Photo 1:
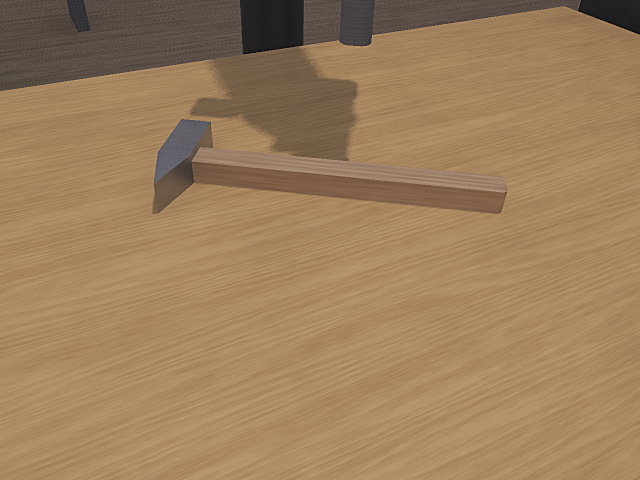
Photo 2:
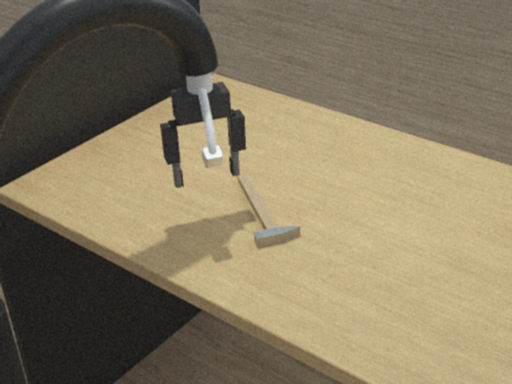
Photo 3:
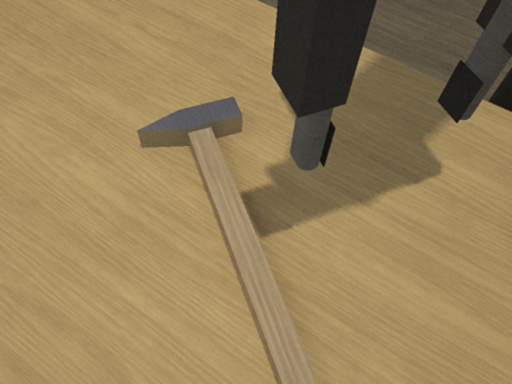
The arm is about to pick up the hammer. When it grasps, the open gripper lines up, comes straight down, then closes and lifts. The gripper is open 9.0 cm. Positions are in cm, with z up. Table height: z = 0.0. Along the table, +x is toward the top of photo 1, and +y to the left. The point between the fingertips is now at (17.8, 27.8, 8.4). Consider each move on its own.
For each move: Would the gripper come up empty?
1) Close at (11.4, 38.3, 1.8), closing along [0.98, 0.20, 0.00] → Yes.
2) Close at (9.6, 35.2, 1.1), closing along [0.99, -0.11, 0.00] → No.
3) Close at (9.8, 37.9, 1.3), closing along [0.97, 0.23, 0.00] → No.
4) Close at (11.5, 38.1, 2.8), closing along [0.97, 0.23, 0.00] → Yes.
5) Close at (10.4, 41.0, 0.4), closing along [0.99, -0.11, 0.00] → Yes.
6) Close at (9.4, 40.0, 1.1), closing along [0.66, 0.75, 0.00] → No.
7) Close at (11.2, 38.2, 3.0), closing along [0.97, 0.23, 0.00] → Yes.
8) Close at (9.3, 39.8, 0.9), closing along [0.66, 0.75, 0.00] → No.
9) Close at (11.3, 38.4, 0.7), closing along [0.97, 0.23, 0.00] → No.
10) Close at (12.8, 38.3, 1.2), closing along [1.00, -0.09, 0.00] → Yes.
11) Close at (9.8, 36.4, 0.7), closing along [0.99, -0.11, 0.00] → No.
